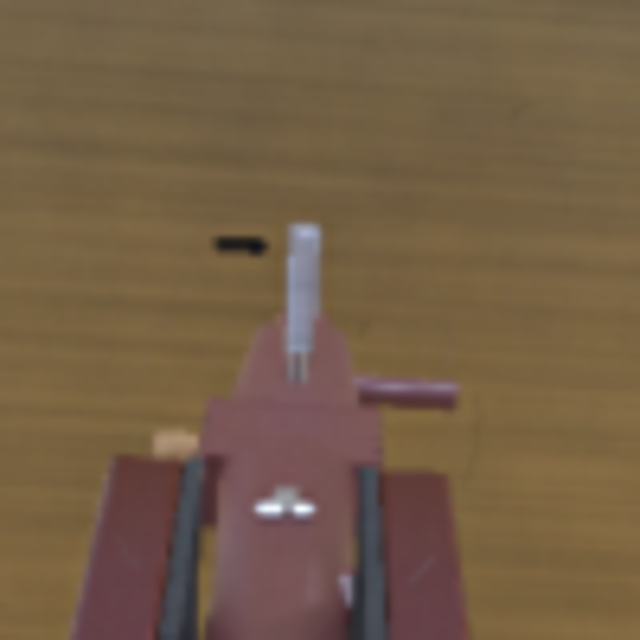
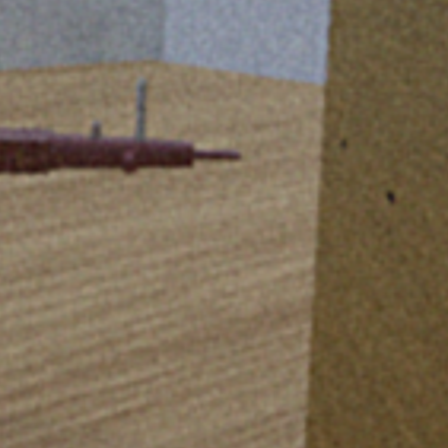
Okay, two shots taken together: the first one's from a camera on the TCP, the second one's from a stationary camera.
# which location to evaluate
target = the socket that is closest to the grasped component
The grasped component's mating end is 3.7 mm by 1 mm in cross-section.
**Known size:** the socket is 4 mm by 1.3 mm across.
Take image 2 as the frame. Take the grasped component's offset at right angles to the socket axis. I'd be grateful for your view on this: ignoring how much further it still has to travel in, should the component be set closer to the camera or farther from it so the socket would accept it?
farther
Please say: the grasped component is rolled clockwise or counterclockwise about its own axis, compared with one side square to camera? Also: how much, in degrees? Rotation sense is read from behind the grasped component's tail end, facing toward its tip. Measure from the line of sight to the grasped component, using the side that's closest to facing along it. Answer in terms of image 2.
Unclear from this view: somewhere between 27.0 deg clockwise and 27.0 deg counterclockwise. I'd look again from closer, or from another side.
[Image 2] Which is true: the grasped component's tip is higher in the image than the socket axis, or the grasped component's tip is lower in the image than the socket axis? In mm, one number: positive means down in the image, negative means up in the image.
1.9
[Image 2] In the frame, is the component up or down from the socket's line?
It's down from the line in the frame.
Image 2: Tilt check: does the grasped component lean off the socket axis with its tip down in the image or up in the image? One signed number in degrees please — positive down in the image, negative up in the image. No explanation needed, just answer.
-0.5
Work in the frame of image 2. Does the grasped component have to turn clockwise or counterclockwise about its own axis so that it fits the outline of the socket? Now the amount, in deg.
Unclear from this view: somewhere between 26.0 deg clockwise and 4.0 deg counterclockwise. I'd look again from closer, or from another side.
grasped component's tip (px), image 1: (302, 320)
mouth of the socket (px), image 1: (241, 245)
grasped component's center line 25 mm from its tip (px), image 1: (293, 437)
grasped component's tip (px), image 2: (239, 155)
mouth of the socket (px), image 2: (344, 144)
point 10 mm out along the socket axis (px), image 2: (274, 142)
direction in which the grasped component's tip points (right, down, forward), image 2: [0.99, 0.04, 0.16]
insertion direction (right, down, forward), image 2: [0.99, 0.04, 0.16]
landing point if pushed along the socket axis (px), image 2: (348, 158)
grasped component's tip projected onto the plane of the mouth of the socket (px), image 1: (307, 264)
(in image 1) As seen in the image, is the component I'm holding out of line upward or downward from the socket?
downward
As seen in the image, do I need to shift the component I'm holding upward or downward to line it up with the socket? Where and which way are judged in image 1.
upward
